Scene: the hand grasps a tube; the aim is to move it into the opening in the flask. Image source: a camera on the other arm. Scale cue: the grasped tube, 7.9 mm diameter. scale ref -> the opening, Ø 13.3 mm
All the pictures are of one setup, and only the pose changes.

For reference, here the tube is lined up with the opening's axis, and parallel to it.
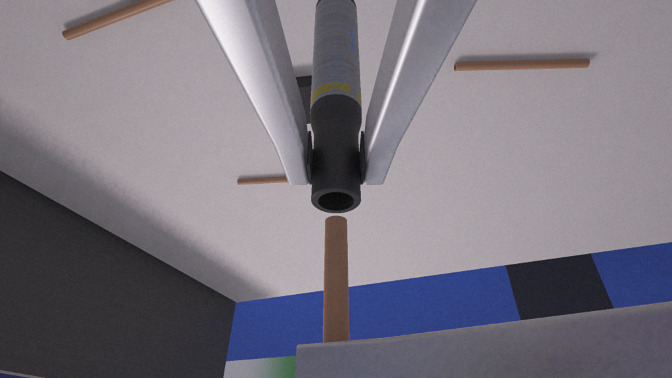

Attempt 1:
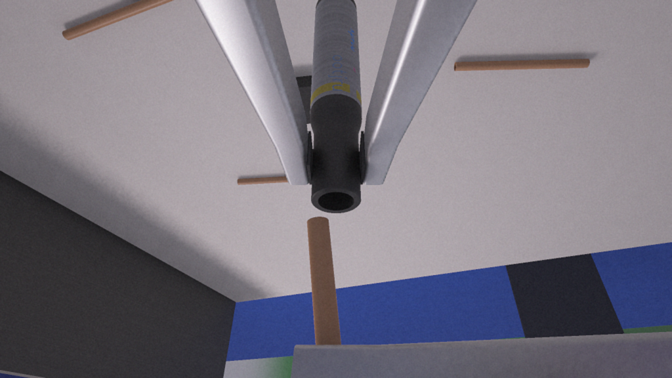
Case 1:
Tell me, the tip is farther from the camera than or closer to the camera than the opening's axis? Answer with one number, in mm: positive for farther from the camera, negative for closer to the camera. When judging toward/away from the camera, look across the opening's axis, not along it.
2.4
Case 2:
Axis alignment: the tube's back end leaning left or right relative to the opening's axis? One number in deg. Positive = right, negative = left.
6
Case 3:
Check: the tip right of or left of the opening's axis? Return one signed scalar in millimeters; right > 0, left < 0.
-6.5
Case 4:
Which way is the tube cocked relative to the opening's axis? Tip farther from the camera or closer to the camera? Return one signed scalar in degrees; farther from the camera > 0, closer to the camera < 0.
-4
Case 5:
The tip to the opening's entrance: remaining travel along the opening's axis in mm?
6.9 mm

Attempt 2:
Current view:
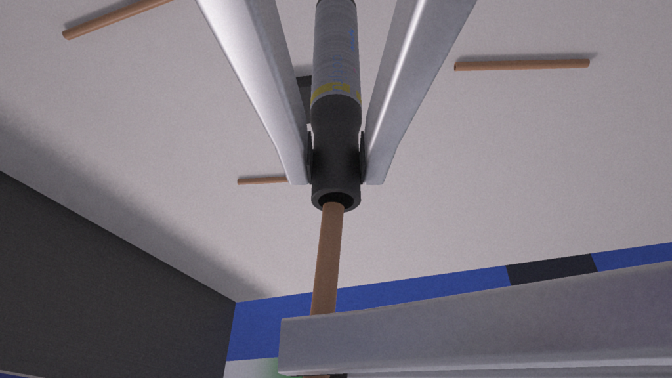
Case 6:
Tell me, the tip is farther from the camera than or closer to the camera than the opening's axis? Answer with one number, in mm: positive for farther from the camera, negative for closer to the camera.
2.8
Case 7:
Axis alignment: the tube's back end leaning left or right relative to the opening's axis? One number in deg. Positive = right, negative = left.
-5
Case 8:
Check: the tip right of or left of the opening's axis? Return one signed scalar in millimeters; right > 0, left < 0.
-0.9
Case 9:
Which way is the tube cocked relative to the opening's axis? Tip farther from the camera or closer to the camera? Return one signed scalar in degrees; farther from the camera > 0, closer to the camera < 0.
-2
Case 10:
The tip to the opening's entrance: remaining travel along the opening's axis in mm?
0.7 mm

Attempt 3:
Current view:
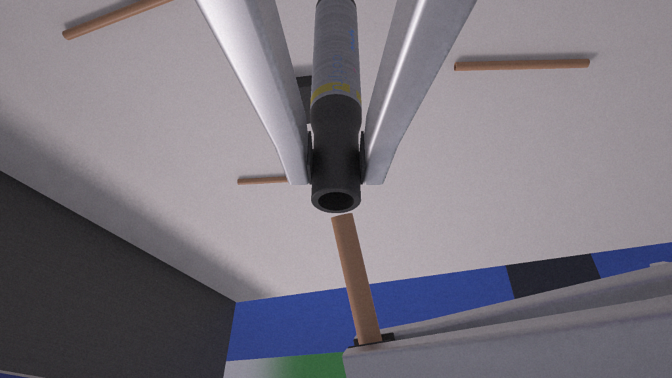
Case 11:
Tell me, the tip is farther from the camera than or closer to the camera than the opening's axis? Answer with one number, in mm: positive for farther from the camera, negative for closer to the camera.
-1.3
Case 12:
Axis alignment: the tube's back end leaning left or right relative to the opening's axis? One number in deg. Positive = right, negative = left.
13
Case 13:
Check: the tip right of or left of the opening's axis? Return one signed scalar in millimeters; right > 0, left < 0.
2.0
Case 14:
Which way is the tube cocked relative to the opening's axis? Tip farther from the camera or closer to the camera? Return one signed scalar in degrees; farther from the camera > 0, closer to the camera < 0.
-24
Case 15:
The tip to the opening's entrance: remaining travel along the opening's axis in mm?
6.5 mm

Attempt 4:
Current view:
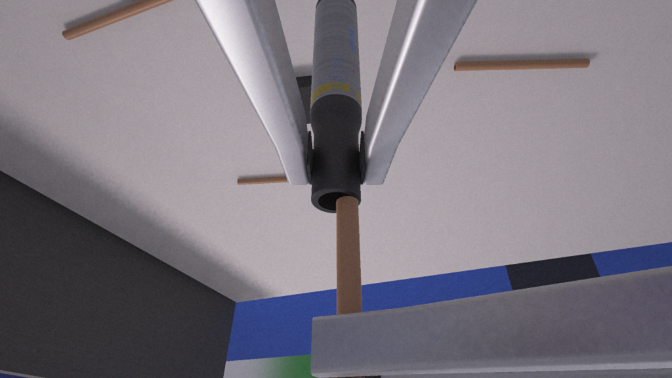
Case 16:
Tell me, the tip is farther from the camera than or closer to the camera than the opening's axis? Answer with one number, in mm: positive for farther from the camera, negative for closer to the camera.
-1.2
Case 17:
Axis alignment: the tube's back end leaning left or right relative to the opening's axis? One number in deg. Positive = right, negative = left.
0
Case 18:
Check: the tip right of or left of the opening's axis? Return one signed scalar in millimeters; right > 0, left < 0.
4.1
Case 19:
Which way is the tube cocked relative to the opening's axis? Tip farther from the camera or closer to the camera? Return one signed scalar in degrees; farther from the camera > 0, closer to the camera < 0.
0
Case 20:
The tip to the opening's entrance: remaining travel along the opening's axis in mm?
0.9 mm
